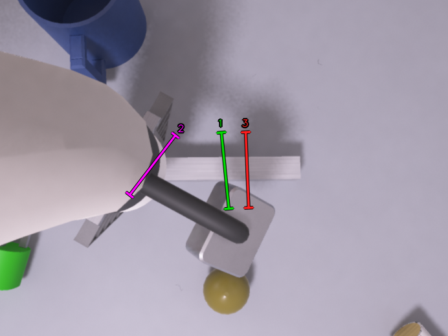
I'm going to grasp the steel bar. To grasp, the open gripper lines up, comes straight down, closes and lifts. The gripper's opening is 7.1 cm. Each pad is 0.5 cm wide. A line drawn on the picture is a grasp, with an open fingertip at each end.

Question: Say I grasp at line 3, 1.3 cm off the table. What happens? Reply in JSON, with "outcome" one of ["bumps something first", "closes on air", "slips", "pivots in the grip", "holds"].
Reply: {"outcome": "holds"}
